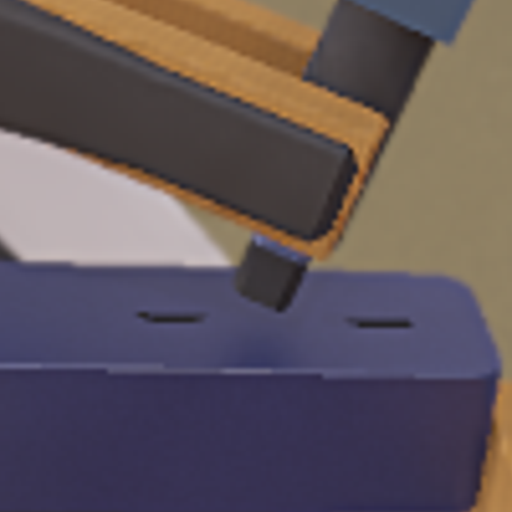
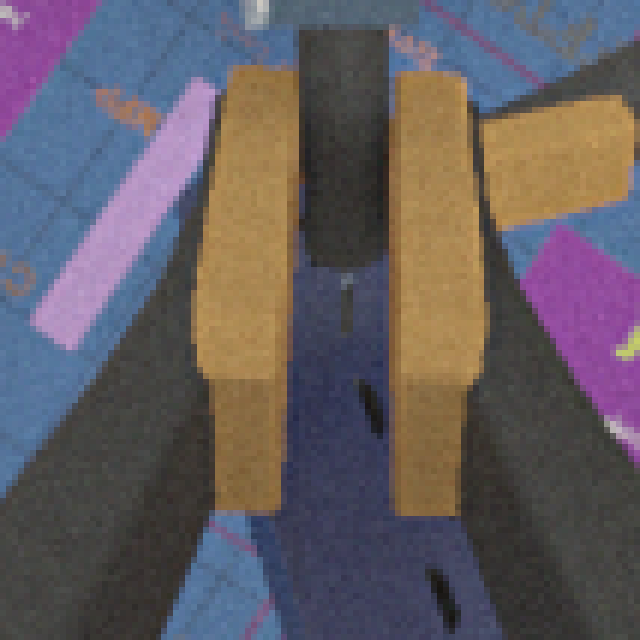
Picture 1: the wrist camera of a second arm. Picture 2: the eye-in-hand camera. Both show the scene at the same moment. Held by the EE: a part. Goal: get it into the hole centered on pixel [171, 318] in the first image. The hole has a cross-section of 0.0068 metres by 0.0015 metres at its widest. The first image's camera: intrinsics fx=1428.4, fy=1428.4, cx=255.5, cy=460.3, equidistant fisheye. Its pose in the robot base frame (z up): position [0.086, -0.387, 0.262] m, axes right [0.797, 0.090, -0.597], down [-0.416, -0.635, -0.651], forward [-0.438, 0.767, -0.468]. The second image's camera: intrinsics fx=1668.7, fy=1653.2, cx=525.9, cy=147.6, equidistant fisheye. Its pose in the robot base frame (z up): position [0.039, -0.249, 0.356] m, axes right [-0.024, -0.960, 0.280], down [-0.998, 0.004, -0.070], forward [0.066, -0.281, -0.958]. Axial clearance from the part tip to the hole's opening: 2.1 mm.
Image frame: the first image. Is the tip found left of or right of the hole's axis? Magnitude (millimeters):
right, 8 mm
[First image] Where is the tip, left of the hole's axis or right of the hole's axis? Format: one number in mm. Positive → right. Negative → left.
8
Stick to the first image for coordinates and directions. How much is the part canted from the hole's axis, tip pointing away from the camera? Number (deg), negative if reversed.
2
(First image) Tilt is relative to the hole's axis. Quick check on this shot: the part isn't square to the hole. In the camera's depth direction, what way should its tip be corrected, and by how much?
Toward the camera, 2°
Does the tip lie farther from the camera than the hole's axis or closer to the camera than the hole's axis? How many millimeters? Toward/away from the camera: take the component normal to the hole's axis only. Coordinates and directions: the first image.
0 mm
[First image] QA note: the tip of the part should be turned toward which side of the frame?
Right
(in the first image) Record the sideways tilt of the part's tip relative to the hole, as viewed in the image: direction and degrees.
Left, 18°
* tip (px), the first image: [257, 301]
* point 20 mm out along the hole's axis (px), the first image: [180, 119]
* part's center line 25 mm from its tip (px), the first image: [363, 70]
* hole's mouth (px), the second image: [372, 406]
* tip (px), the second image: [347, 322]
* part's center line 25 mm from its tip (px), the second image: [343, 73]
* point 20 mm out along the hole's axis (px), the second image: [379, 261]
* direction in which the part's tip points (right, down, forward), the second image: [-0.04, 0.88, 0.47]
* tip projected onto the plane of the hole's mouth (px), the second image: [347, 336]
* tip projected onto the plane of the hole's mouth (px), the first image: [255, 320]
